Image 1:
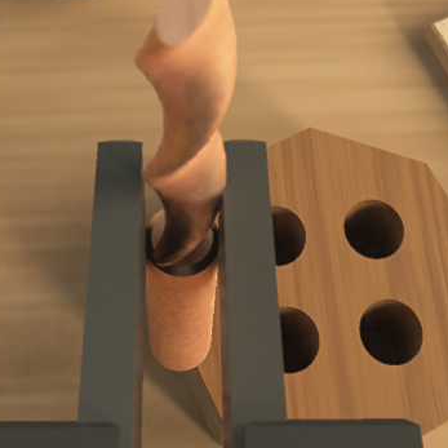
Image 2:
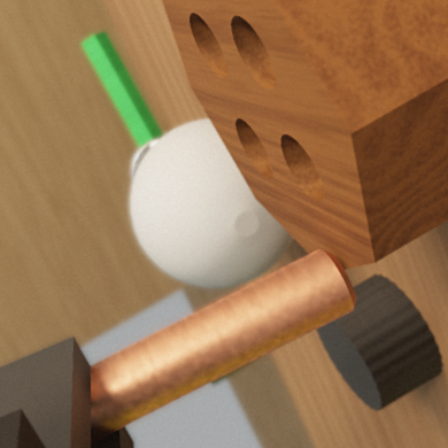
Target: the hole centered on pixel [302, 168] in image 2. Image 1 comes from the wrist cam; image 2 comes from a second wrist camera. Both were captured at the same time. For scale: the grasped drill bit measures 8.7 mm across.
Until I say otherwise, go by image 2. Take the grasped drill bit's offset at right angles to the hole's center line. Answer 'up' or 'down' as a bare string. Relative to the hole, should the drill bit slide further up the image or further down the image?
up

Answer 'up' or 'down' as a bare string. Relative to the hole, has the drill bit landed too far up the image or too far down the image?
down

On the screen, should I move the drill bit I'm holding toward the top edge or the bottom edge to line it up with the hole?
top

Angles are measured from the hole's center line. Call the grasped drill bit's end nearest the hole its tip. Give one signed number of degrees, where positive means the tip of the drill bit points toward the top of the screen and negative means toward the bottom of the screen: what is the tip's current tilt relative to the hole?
-3

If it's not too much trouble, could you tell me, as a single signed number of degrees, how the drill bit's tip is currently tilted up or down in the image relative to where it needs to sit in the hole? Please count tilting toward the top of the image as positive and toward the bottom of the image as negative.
-3°

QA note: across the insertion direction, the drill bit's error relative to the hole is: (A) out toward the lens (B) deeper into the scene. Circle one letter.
B

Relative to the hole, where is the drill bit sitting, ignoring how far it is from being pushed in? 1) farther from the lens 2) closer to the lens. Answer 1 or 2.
1

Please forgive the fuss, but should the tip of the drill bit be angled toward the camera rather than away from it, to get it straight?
No
